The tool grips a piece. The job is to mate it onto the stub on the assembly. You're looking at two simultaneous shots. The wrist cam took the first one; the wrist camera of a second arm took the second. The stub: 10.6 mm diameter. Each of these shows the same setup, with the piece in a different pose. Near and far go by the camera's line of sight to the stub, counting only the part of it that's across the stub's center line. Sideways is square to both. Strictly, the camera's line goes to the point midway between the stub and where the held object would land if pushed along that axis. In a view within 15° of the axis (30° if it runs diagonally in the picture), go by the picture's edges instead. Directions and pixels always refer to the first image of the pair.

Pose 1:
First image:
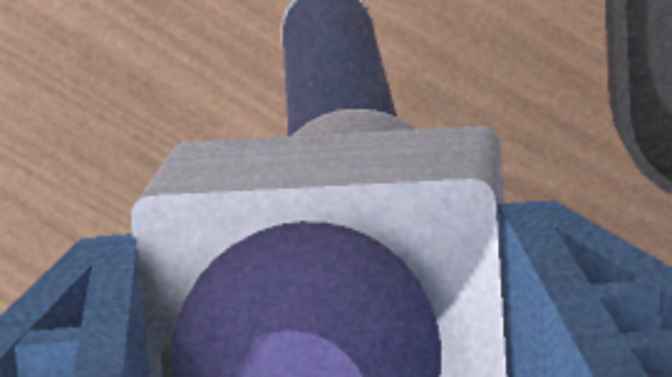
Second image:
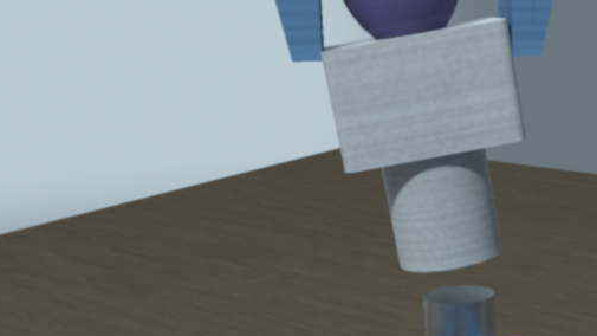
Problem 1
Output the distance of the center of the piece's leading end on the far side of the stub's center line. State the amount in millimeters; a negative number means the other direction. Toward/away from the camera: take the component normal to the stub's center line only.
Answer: -7.4
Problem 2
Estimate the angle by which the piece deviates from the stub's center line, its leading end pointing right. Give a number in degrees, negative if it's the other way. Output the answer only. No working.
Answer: +7

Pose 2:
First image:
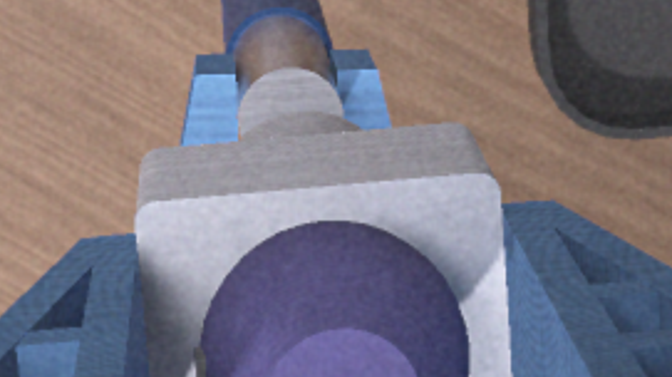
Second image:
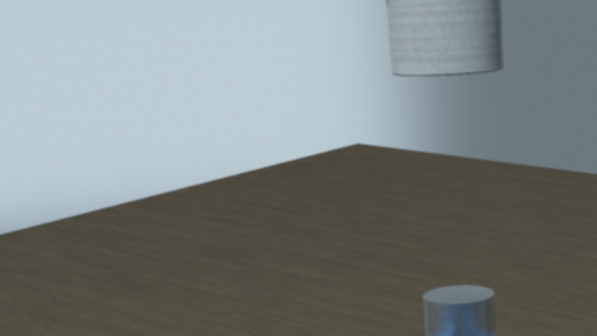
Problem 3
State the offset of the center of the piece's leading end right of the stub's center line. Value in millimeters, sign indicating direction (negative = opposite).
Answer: 0.0
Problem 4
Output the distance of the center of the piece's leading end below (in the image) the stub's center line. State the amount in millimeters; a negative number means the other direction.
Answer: 0.0
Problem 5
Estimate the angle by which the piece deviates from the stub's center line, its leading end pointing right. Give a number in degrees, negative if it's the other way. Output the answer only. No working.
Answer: 0
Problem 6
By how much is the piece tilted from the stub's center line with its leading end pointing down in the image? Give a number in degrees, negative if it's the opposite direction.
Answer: 0

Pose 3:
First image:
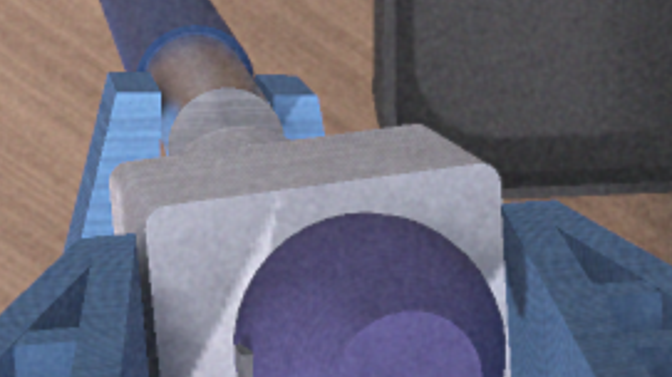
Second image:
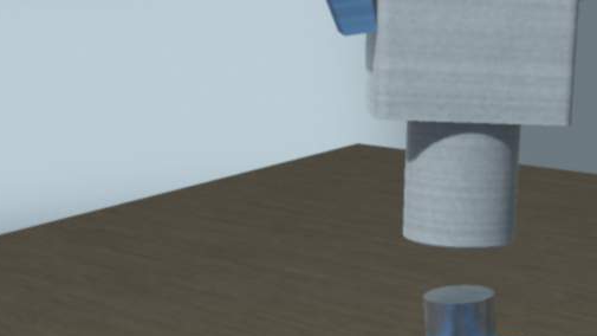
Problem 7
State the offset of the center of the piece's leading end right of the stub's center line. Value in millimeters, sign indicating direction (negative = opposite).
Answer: +0.1
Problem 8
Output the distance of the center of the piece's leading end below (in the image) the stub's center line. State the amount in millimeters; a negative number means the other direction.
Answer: +4.2
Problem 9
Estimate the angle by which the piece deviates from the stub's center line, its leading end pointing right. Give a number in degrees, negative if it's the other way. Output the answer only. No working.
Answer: -5
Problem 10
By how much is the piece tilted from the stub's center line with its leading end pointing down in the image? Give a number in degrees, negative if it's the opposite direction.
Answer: +1

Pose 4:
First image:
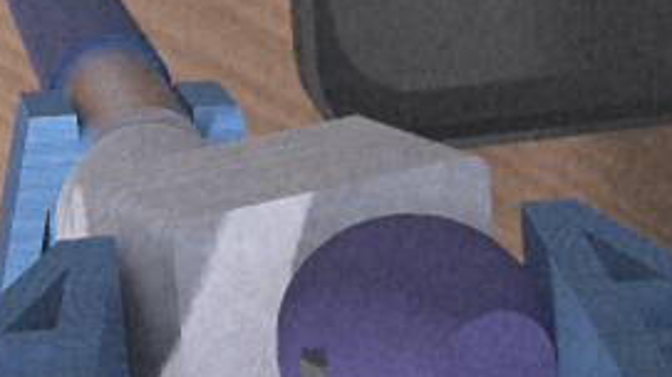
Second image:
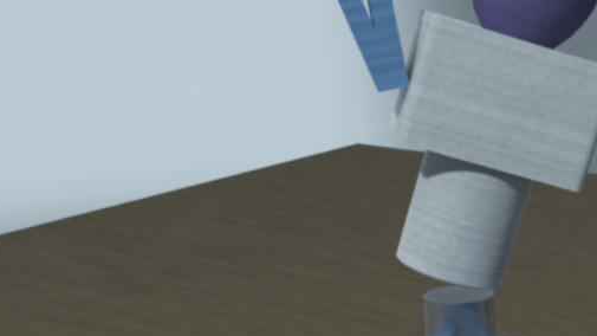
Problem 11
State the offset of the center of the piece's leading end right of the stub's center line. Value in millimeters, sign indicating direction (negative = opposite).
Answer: -2.5
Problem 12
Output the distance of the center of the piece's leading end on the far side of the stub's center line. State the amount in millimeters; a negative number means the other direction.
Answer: +2.3
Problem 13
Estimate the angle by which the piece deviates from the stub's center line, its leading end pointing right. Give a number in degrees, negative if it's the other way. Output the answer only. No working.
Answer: -17

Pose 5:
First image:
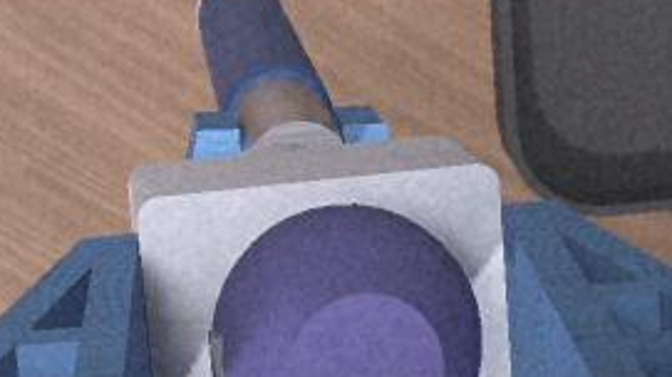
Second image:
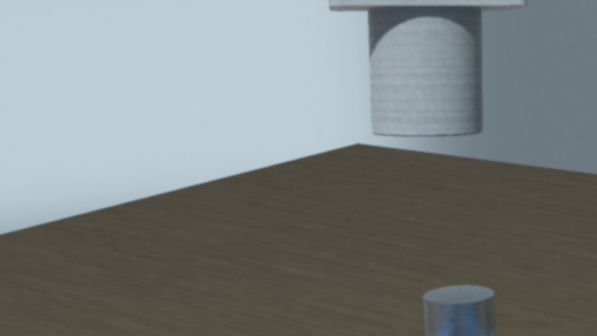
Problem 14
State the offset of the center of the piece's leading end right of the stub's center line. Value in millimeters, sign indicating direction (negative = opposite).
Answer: -3.3
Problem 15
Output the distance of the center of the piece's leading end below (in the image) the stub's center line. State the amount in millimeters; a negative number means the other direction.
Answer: +0.3
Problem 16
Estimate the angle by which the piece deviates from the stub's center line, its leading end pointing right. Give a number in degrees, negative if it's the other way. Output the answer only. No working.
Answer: -2
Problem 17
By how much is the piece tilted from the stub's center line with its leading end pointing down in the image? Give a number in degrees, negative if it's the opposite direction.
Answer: +3

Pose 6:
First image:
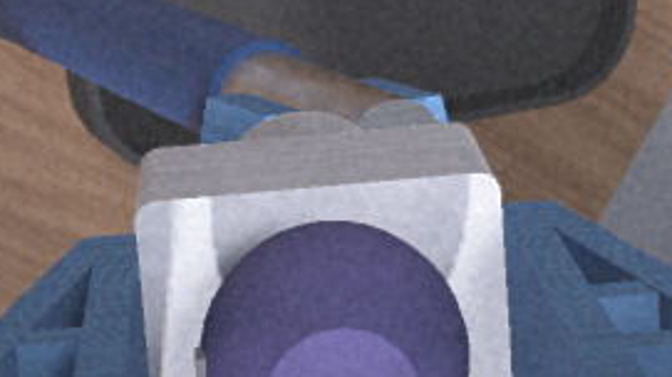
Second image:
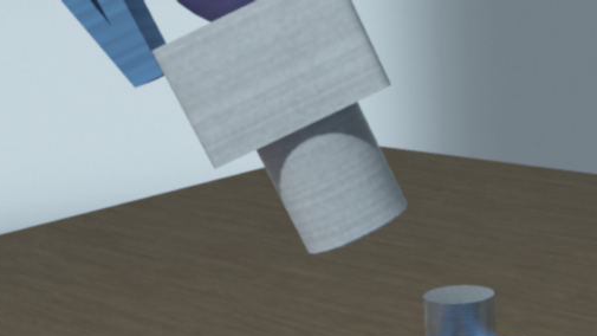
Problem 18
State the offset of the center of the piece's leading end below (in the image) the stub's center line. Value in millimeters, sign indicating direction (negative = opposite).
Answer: +7.0
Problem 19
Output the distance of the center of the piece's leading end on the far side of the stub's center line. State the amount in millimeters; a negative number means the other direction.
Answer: -12.2
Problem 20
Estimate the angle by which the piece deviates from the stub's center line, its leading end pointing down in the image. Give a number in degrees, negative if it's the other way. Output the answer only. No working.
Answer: -11
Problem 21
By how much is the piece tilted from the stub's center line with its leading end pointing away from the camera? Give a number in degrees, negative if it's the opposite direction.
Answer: +19
